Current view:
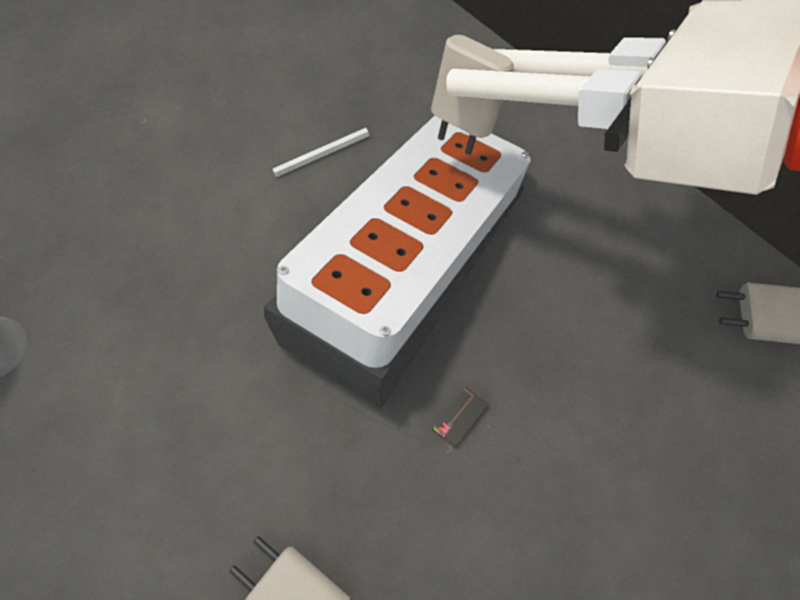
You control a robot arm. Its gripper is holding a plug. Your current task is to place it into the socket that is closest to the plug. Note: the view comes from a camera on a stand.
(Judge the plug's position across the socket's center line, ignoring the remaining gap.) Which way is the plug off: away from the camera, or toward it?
toward

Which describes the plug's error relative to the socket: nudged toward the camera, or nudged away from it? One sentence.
It's nudged toward the camera.
